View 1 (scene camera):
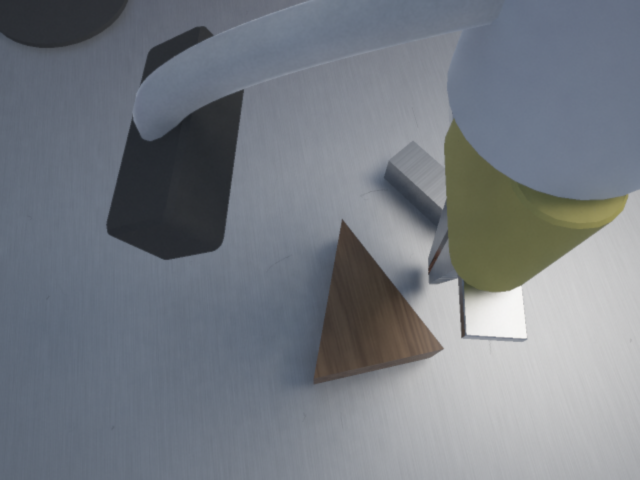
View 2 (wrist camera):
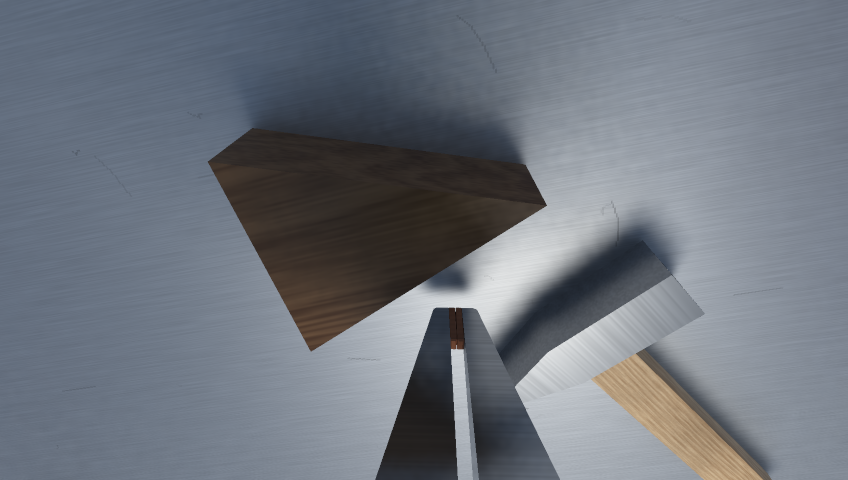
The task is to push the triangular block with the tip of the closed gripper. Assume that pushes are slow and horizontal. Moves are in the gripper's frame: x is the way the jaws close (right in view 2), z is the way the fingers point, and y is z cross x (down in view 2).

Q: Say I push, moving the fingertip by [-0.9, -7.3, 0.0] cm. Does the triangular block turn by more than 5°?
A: Yes.

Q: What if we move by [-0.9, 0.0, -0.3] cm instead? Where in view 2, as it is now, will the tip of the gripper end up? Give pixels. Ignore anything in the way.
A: [431, 316]
